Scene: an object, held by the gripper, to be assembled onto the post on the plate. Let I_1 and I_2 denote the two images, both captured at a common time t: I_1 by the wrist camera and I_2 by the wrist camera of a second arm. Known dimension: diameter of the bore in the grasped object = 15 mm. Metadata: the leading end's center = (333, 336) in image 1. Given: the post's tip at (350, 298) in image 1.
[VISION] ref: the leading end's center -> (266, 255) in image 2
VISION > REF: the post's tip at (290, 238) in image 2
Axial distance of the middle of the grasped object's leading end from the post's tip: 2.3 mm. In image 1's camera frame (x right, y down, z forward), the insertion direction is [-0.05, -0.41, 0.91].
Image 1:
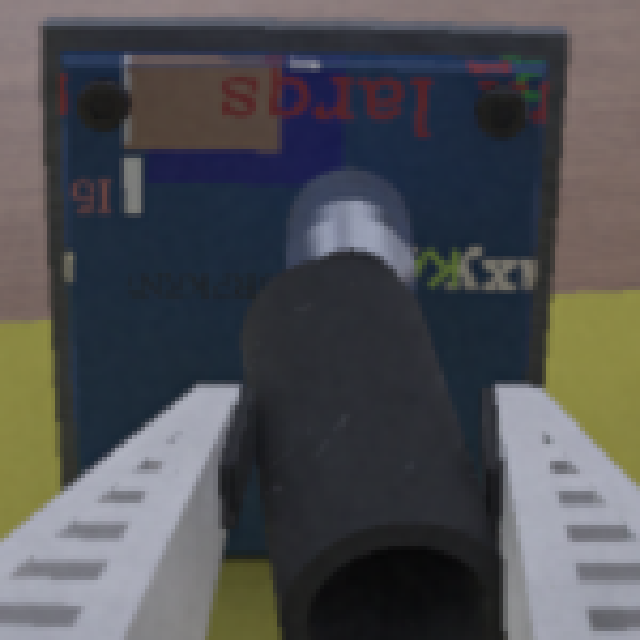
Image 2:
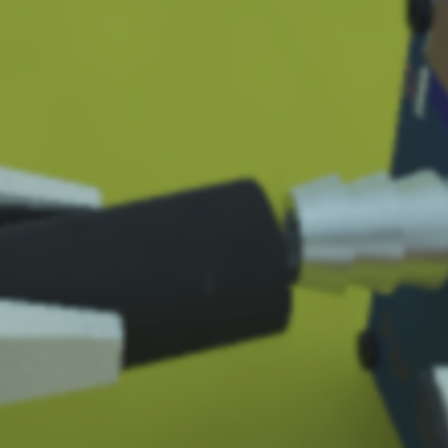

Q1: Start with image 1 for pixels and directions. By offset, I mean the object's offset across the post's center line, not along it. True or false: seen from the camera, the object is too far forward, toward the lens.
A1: False

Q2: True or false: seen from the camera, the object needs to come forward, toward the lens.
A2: True

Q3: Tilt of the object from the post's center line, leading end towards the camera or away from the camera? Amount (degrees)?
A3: 6 deg towards

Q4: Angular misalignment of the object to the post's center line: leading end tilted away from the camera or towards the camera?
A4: Towards
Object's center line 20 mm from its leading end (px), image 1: (356, 437)
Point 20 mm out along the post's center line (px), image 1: (353, 374)
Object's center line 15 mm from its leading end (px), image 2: (147, 281)
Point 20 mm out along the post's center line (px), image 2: (124, 247)
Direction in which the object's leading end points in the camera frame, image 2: [0.95, -0.22, 0.22]
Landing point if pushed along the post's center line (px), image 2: (284, 254)
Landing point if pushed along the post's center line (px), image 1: (332, 328)

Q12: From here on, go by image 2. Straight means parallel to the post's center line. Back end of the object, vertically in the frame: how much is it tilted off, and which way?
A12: 9°, down
